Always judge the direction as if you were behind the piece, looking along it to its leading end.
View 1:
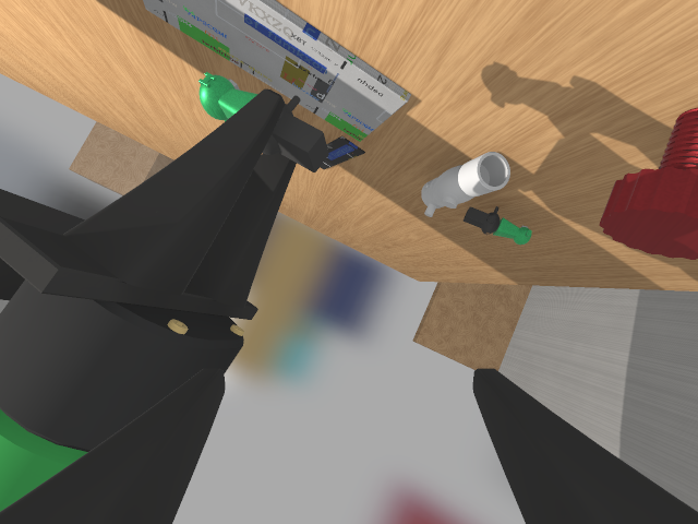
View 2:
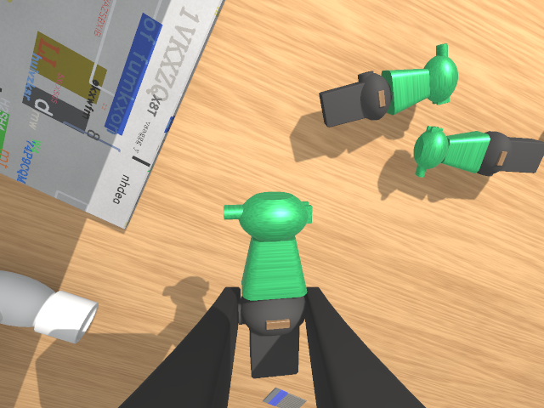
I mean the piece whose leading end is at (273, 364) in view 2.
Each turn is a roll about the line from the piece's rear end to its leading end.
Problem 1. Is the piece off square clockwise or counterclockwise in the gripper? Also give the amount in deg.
7° counterclockwise
